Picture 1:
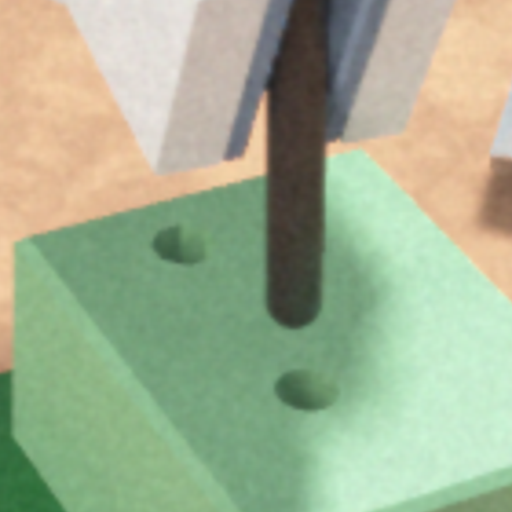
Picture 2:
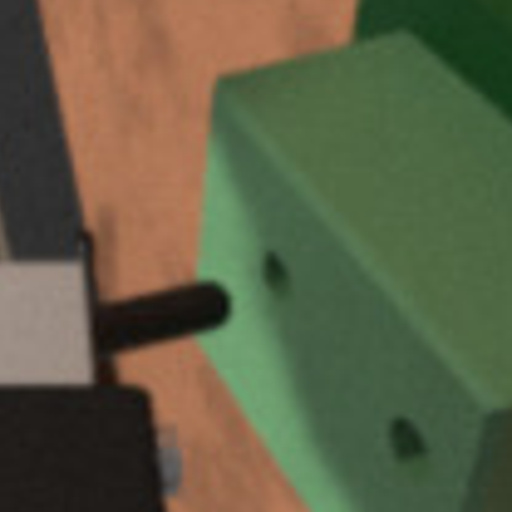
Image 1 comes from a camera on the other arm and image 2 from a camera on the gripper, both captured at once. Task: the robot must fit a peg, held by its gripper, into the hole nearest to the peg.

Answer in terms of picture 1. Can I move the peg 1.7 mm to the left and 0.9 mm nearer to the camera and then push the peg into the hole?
Not yet. That move goes the wrong way. Swing the peg's tail end 4° to the right and 2° further from the camera, pivoting on its tip. Shift the peg 1.7 mm to the right and 0.9 mm nearer to the camera. Then push it straight in.
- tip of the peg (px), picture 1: (293, 321)
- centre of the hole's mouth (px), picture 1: (307, 389)
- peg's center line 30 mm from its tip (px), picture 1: (297, 18)
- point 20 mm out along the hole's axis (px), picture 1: (327, 200)
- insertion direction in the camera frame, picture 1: [-0.06, 0.70, 0.71]
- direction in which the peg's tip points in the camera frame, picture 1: [0.01, 0.68, 0.73]
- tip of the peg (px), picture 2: (228, 300)
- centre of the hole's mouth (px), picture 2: (277, 278)
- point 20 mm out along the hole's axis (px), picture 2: (97, 332)
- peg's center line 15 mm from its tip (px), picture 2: (91, 333)
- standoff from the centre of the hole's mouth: 6.6 mm
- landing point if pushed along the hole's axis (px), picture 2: (286, 283)
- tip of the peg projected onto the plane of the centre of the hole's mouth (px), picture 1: (287, 381)
